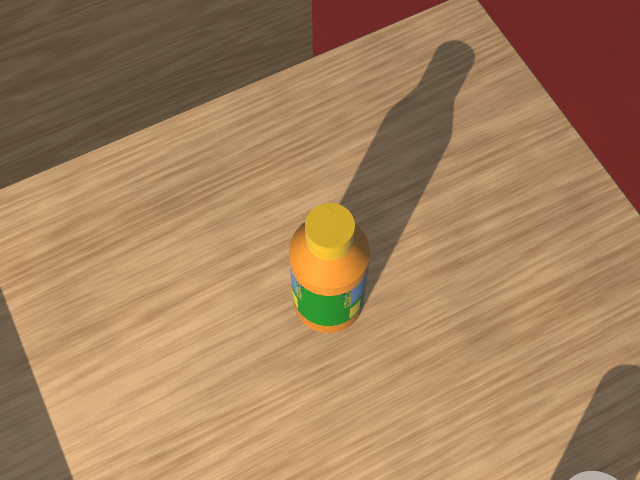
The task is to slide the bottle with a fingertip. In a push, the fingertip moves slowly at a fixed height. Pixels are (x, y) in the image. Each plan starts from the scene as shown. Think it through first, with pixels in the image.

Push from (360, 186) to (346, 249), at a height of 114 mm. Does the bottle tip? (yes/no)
Center of mass: (328, 271)
The push is 114 mm up, and the edge of the base is 24 mm past the center of mass.
Tipping takes table friction over about 0.2, and most tables have more.
Answer: yes

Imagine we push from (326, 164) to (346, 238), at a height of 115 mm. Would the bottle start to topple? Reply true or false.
Center of mass: (328, 271)
The push is 115 mm up, and the edge of the base is 24 mm past the center of mass.
Tipping takes table friction over about 0.2, and most tables have more.
Answer: true
